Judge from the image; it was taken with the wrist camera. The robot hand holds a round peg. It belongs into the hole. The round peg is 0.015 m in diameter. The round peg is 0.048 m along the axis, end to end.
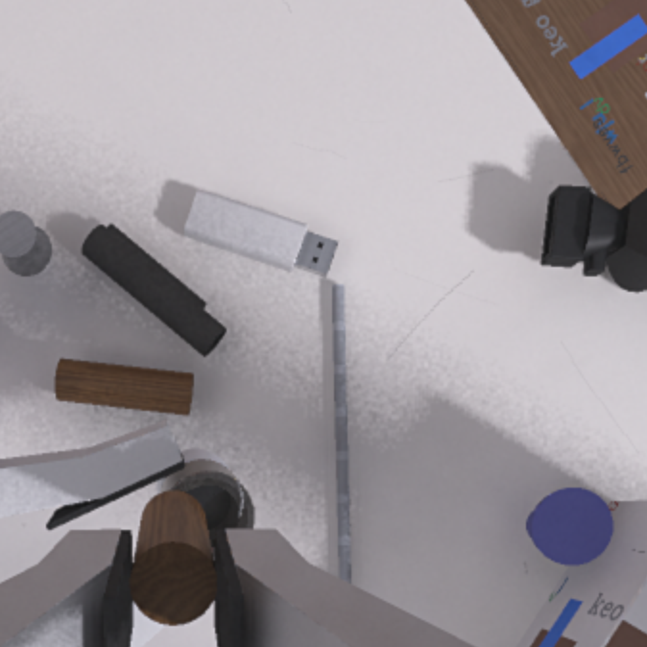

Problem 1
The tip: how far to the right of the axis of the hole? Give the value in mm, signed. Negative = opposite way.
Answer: -8
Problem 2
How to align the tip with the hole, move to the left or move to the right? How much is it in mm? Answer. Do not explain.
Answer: Right, 8 mm
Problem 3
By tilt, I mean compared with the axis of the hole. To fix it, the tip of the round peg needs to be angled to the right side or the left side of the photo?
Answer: It needs to be angled to the left side.
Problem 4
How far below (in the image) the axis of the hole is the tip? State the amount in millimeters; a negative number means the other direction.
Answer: 0
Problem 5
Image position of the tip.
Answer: [173, 522]
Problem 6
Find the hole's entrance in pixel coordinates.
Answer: [208, 518]
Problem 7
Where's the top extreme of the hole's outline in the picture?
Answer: [208, 486]
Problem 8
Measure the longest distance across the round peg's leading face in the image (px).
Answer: 65 px
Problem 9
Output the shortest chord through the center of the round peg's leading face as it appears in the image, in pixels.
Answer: 63 px
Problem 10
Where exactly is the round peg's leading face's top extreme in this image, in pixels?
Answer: [173, 490]
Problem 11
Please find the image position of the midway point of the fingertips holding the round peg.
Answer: [173, 577]
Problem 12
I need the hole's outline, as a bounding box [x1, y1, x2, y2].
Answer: [175, 486, 240, 549]
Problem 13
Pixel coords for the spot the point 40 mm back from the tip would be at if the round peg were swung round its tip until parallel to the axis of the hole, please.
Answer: [182, 568]
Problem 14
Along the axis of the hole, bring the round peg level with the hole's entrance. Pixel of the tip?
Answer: [172, 520]
